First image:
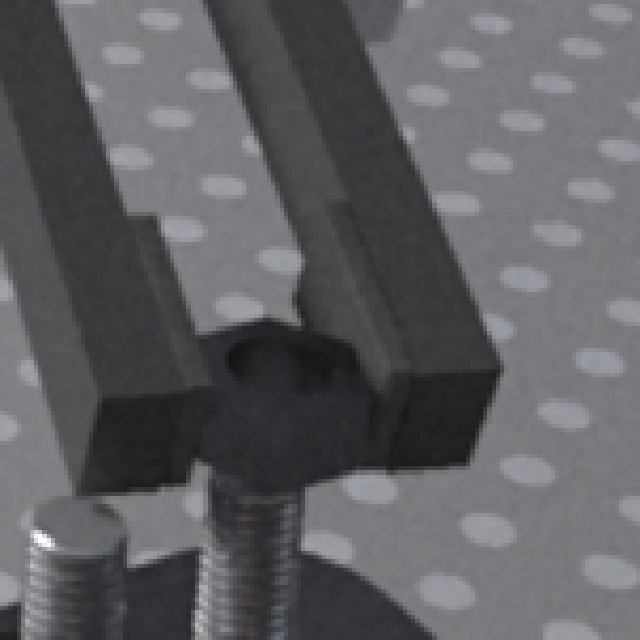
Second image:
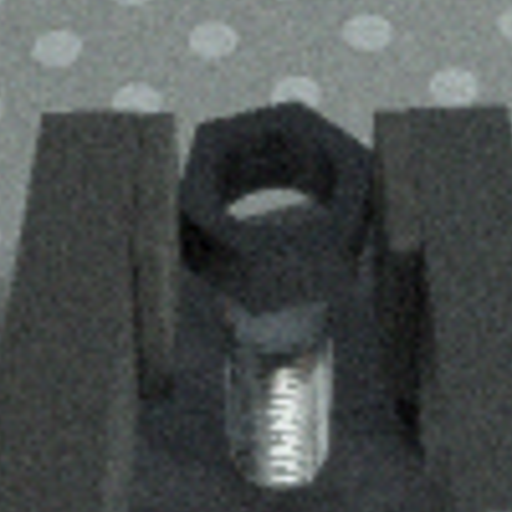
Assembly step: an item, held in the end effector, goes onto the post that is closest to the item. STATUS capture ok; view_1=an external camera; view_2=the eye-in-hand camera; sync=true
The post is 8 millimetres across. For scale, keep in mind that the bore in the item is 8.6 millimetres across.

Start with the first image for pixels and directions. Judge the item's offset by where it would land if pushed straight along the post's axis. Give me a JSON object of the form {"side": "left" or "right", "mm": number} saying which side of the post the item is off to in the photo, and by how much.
{"side": "right", "mm": 1}
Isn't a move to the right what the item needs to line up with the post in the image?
No
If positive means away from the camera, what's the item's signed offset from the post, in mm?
-3 mm
